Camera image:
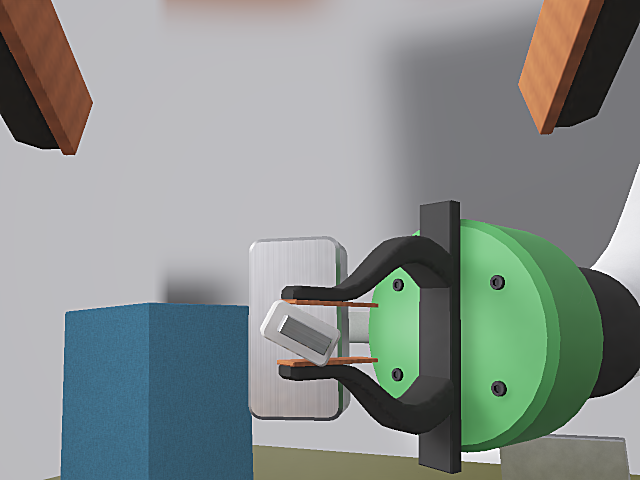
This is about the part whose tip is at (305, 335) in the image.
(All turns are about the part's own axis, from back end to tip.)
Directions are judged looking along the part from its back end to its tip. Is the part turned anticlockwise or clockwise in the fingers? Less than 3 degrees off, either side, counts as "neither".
anticlockwise
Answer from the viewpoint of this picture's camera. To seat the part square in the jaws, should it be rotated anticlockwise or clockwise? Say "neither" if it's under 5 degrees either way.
anticlockwise
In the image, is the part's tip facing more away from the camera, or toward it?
toward
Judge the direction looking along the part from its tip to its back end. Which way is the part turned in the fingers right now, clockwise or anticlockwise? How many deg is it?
clockwise, 26 degrees
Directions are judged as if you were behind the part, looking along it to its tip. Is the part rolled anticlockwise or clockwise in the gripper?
anticlockwise
